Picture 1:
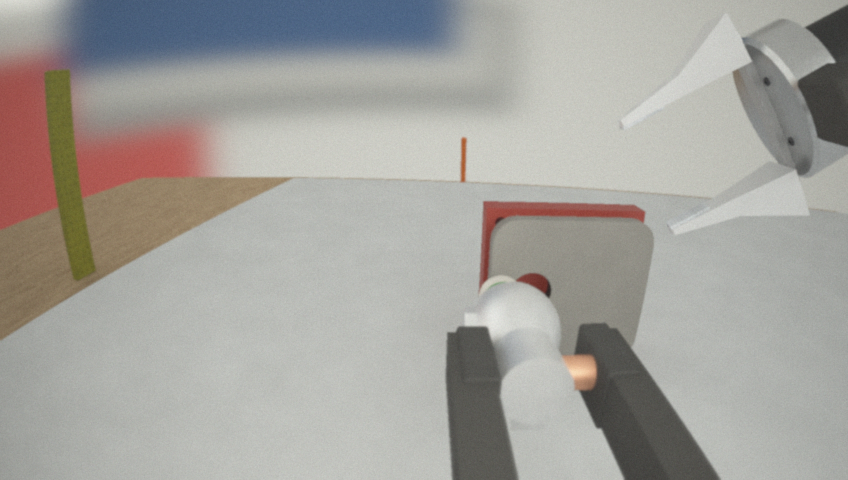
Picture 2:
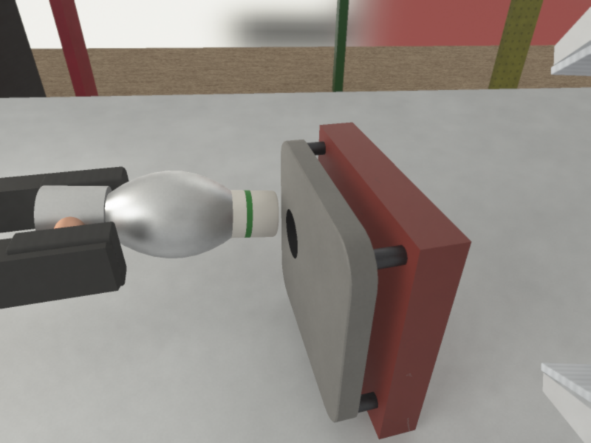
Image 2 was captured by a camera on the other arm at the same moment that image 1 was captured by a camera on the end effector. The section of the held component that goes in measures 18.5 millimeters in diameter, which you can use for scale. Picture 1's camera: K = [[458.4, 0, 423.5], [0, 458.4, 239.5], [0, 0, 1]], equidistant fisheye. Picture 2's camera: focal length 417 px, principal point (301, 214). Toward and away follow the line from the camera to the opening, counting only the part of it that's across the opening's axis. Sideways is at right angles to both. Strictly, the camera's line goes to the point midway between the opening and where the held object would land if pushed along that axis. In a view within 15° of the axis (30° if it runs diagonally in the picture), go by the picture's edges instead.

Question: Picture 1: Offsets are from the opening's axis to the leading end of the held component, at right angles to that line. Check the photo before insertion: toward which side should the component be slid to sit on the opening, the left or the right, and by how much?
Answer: The right, 13 mm

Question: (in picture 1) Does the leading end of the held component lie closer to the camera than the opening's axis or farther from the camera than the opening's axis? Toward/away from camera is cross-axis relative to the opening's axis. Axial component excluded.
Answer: closer

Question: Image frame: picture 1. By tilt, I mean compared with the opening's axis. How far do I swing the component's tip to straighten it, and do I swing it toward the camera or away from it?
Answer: 7°, toward the camera
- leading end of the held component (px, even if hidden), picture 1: (500, 295)
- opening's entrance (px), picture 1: (531, 292)
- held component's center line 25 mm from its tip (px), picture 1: (508, 316)
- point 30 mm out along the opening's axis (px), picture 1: (547, 325)
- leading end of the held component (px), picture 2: (274, 213)
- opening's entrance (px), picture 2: (291, 233)
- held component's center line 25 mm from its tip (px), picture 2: (210, 214)
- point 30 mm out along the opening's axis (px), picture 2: (209, 245)
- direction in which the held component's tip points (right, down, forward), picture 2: [0.97, -0.01, 0.26]
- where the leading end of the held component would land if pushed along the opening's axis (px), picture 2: (283, 212)
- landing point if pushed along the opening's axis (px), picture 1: (498, 292)
